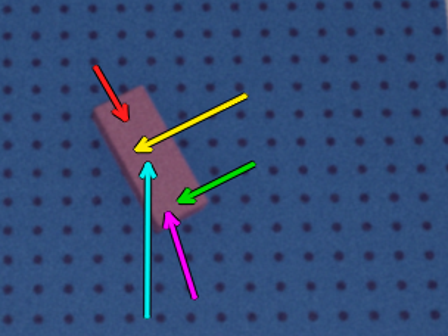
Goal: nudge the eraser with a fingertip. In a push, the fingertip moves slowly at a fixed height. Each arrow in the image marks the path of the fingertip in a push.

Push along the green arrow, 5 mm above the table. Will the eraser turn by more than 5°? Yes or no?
Yes
